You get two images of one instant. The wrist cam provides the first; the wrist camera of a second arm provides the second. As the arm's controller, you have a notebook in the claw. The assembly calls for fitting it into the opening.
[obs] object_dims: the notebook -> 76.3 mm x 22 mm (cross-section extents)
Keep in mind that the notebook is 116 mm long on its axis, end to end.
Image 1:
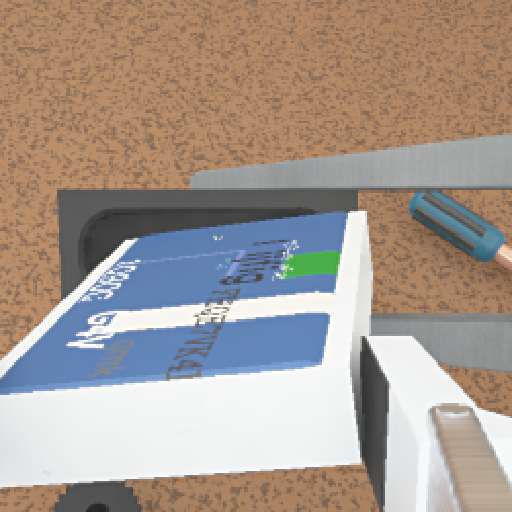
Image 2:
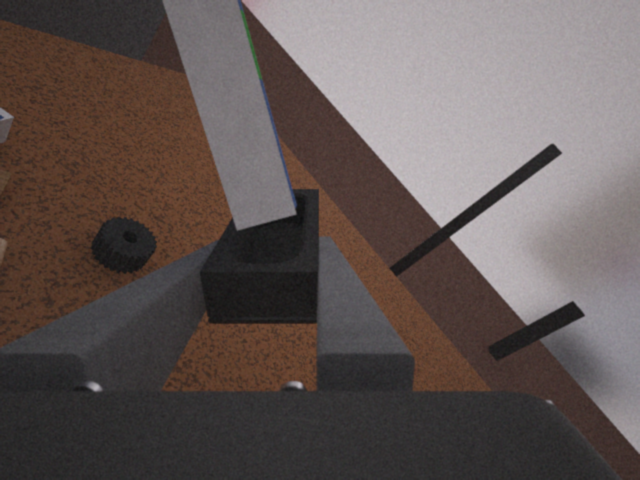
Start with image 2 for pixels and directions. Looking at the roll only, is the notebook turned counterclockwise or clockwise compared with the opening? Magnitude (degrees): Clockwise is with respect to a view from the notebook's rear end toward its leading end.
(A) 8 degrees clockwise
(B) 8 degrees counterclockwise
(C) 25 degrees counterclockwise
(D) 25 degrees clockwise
B
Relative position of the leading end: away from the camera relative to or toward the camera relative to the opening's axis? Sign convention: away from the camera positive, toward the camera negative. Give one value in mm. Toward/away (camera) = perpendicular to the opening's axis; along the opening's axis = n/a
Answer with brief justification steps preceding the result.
Leading end at (269, 206), opening at (274, 219)
Gap along the axis ≈ 10.7 mm
Pushed straight in, it lands at (271, 229)
Its miss has a component of 9.5 px toward the camera
Scale that way ≈ 0.85 px/mm
Offset = 9.5 / 0.85 = 11.2 mm
Answer: -11.2
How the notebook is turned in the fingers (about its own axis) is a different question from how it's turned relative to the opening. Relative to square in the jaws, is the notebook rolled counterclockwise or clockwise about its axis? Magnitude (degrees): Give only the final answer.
Counterclockwise, 9 degrees
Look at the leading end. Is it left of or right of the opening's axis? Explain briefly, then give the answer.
Leading end at (269, 206), opening at (274, 219)
Gap along the axis ≈ 10.7 mm
Pushed straight in, it lands at (271, 229)
Its miss has a component of 4.3 px left
Scale that way ≈ 2.19 px/mm
Offset = 4.3 / 2.19 = 2.0 mm
Answer: Left
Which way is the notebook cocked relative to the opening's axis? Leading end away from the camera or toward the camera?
Toward
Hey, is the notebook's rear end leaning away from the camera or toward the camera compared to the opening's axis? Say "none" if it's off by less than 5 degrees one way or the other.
Away
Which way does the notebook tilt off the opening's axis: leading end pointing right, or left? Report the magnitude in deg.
Right, 13 degrees
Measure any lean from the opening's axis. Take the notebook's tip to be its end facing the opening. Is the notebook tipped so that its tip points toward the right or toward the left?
Its tip points toward the right.
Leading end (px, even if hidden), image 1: (246, 257)
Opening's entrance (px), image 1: (209, 255)
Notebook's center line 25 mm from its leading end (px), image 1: (233, 282)
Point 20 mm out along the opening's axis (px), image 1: (209, 257)
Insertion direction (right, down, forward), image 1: [-0.04, -0.16, 0.99]
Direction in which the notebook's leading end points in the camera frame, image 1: [0.14, -0.40, 0.91]
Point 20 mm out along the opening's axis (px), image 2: (272, 178)
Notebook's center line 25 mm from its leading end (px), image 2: (252, 148)
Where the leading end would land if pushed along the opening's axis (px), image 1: (244, 255)
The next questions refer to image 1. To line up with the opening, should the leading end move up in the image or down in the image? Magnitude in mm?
Up, 0.3 mm
